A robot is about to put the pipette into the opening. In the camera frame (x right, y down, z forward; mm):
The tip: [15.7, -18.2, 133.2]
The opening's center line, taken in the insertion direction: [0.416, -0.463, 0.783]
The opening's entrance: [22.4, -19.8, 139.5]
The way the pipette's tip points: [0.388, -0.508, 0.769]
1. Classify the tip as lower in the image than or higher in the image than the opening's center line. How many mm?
higher, 1.8 mm

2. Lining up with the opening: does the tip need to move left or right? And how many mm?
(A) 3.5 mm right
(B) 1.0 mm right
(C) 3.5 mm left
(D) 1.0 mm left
A

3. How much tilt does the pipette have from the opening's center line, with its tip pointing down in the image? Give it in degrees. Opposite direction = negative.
-3

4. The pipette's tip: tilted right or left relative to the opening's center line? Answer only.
left
